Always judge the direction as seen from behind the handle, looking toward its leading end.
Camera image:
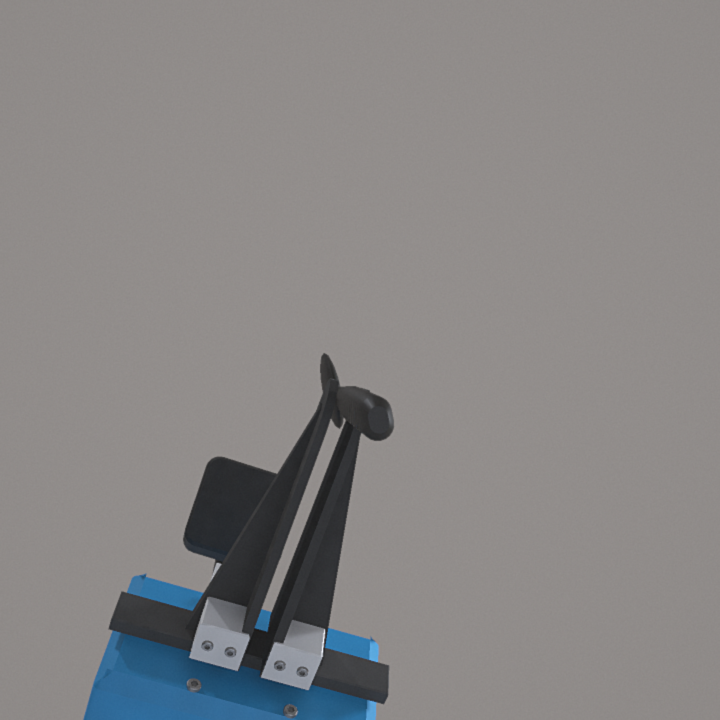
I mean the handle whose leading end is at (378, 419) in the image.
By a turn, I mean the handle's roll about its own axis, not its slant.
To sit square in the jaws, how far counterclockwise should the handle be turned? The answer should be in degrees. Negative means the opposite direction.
28
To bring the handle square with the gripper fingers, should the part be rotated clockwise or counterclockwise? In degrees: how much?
counterclockwise, 28°
